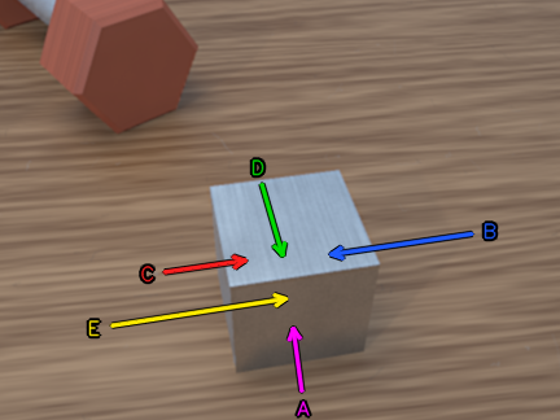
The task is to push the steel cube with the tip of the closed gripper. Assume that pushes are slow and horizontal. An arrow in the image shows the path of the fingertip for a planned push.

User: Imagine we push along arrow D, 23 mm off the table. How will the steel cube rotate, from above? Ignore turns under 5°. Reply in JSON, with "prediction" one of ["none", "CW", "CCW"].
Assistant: {"prediction": "none"}

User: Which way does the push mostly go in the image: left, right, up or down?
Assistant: down

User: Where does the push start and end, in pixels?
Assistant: From (262, 184) to (282, 254)
